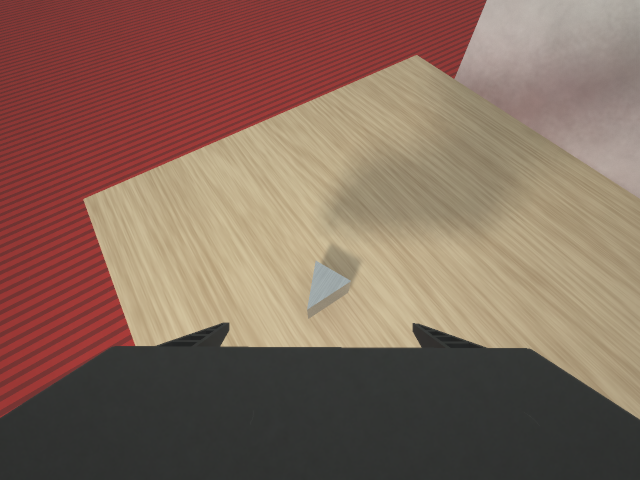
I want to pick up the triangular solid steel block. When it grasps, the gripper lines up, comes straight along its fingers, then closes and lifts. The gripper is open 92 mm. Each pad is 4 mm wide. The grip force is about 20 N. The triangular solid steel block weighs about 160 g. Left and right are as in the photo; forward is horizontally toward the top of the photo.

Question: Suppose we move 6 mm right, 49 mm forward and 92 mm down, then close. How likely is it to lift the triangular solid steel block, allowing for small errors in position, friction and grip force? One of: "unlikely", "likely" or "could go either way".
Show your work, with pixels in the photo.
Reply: Open fingertips: (273, 293) and (380, 294)
Their height above the table: 14 mm
Way in: clear.
The fingers overlap it by 20 mm from their tips.
Width at the pads: 19 mm
Once gripped, the pads press on it about 25° from head-on.
Weight: about 160 g
Center of mass: (324, 289)
The pads can hold that.
Answer: likely

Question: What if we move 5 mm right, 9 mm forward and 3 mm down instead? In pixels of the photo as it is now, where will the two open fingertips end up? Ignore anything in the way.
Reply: (242, 309) and (416, 310)

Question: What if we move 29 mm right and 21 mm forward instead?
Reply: (289, 286) and (460, 287)
